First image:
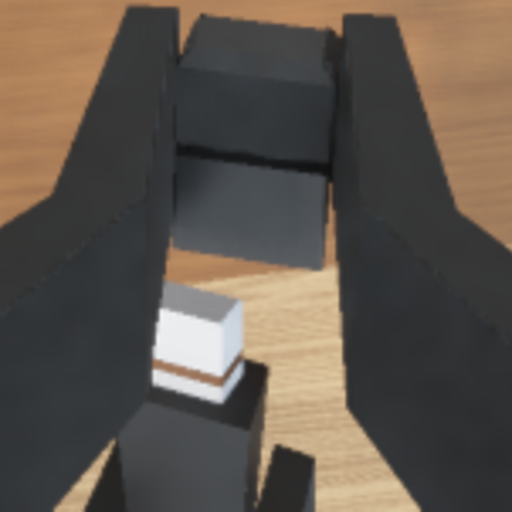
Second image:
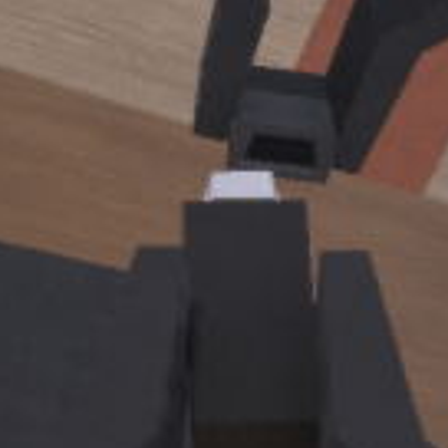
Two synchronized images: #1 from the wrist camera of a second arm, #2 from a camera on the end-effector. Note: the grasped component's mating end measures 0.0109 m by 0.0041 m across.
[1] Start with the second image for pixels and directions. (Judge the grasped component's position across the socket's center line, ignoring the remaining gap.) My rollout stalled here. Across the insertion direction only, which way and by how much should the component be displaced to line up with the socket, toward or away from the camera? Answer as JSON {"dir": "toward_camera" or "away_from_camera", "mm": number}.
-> {"dir": "away_from_camera", "mm": 1.6}
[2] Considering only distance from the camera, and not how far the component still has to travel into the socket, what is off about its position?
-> It is too close to the camera
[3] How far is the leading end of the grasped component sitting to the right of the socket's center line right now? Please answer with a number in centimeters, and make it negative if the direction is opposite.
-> -0.64
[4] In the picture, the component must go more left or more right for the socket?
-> More right
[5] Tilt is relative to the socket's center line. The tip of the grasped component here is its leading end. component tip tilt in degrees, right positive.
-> -1.9
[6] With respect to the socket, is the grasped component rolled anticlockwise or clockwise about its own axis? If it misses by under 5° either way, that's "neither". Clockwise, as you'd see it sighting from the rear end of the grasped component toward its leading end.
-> Anticlockwise
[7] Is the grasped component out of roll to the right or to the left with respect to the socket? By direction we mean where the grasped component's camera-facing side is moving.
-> Left
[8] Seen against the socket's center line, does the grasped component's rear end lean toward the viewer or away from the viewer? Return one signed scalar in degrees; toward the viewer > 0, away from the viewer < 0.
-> -0.4
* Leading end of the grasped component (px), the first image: (192,301)
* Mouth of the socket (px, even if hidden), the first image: (252,227)
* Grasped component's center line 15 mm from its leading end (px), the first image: (192,407)
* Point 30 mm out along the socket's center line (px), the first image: (241,440)
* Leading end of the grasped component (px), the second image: (241,183)
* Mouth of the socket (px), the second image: (281,152)
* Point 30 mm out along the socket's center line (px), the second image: (291,272)
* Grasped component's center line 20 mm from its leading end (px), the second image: (246,270)
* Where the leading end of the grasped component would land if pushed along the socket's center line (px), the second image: (241,146)
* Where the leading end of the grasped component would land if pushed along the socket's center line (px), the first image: (195,220)
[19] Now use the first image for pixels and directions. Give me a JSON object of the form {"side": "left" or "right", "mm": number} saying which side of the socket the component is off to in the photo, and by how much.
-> {"side": "left", "mm": 6.5}
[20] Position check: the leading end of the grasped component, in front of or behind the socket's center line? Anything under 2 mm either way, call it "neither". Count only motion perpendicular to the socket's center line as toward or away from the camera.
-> neither
